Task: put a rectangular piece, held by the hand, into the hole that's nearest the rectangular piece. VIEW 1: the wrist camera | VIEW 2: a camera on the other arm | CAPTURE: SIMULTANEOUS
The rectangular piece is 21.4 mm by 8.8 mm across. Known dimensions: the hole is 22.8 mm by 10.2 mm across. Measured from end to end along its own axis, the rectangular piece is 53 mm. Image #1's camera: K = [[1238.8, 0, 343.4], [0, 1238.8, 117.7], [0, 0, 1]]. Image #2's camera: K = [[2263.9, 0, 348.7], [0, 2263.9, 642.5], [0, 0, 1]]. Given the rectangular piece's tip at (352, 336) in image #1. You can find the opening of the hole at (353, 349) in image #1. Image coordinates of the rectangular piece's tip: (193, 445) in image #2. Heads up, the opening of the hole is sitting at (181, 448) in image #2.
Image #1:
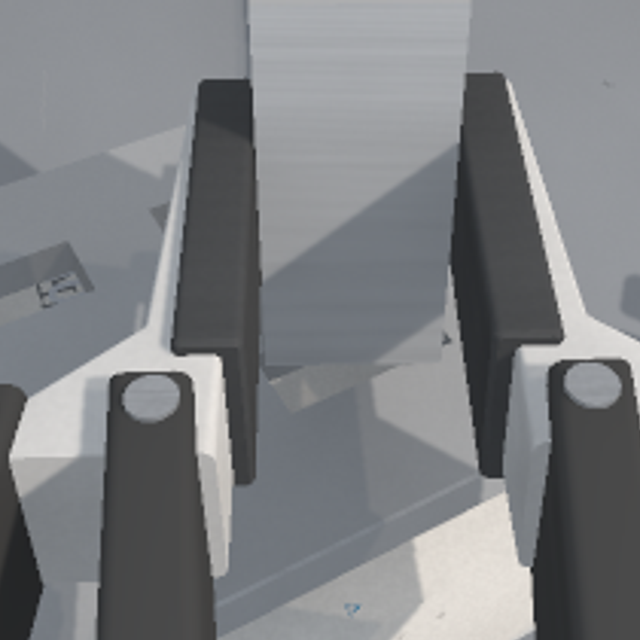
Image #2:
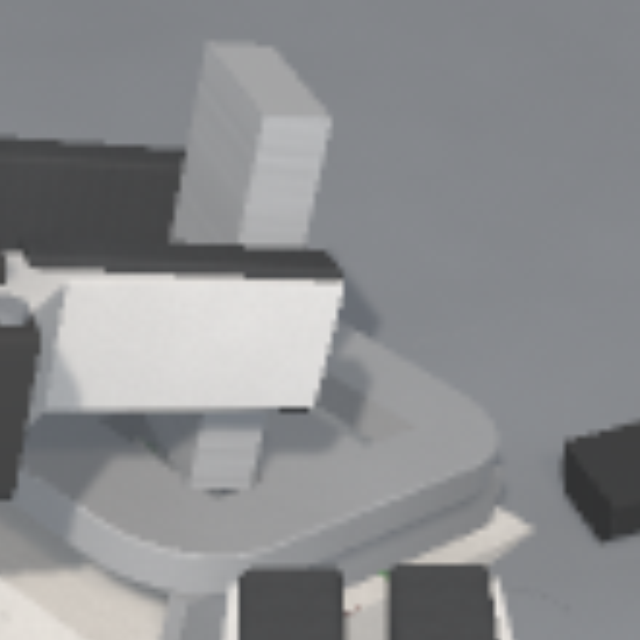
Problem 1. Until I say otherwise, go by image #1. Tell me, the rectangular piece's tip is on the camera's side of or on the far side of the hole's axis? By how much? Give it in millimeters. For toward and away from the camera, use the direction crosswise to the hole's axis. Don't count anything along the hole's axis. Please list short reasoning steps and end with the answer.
Image #1: tip at (352, 336), hole at (353, 349)
Image #2: tip at (193, 445), hole at (181, 448)
Let g be the gap along the axis, d the offset away from image #1's camera, and s the offset to the right in image #1
s ≈ -0.2 mm
In image #1 it looks 1.5 mm out along the axis: 0.67 g + 0.74 d = 1.5
In image #2 it looks 1.5 mm across the axis (right is positive): 0.92 d + 0.38 s = 1.5
Solving: g = 0.3 mm, d = 1.7 mm
So: 1.7 mm to the far side
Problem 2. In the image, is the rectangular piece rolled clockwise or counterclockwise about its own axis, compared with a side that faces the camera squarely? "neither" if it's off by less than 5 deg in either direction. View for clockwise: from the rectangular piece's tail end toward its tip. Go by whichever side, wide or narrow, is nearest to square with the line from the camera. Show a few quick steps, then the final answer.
Across its tip, its midline runs from (266, 338) to (437, 335)
Square to the camera, that would run from (266, 335) to (437, 338)
So it's rolled about 3° counterclockwise
So: neither
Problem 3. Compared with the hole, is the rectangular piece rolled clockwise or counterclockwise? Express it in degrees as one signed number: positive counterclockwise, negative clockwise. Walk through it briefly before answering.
Across its tip, its midline runs from (266, 338) to (437, 335)
Matched to the hole, that would run from (275, 369) to (424, 305)
So it's rolled about 28° clockwise
So: -28
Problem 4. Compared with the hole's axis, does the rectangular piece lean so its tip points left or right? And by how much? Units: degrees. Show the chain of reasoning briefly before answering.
Tip at (352, 336)
30 mm back along its center line: (355, 153)
If it were straight, that would be at (351, 149)
The difference has a component of 4.1 px right
At about 9.08 px/mm, that's 4.1 / 9.08 = 0.5 mm
Its tail end leans asin(0.5 / 30) = 1° that way, so its tip points left
So: 1 deg left
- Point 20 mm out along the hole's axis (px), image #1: (353, 229)
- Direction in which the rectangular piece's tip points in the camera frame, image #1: [-0.01, 0.78, 0.62]
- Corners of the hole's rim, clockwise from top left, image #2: (96, 418), (148, 402), (267, 479), (216, 498)
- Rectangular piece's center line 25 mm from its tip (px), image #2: (227, 280)
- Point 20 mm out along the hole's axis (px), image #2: (210, 316)
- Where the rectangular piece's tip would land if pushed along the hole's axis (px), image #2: (193, 448)
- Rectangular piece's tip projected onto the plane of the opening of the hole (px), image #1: (352, 339)
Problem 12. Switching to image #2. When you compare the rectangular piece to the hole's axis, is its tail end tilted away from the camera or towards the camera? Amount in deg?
1 deg towards
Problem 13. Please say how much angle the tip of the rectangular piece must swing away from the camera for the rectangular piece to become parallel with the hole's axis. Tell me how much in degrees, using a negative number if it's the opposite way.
-1
